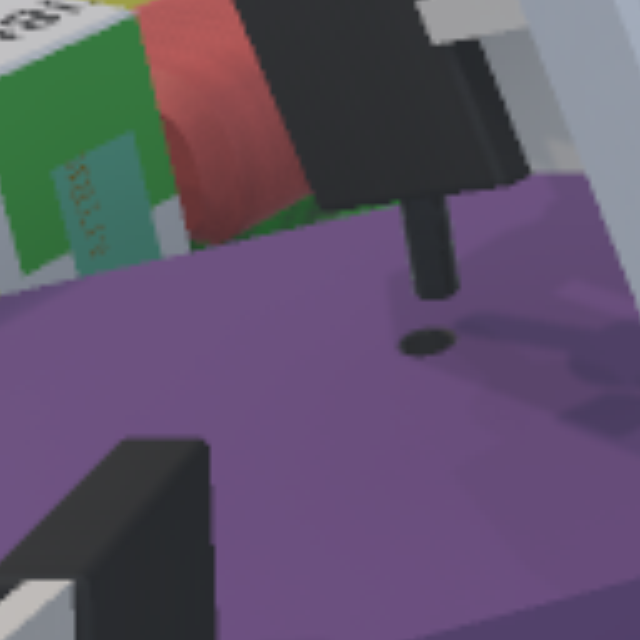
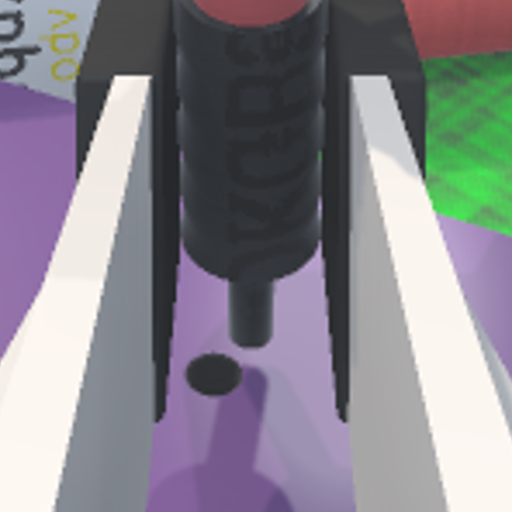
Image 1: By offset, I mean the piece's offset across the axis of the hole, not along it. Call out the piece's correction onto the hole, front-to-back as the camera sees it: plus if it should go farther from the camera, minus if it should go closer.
-3.5 mm
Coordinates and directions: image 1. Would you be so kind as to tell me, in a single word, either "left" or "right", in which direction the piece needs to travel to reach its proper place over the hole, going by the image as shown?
left
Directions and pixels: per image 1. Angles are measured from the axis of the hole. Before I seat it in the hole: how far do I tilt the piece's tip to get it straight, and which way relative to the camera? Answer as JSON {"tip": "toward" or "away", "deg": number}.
{"tip": "toward", "deg": 5}
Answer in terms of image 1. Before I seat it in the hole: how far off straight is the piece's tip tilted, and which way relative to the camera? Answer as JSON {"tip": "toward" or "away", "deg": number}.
{"tip": "away", "deg": 5}
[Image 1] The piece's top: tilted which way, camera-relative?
Toward the camera.
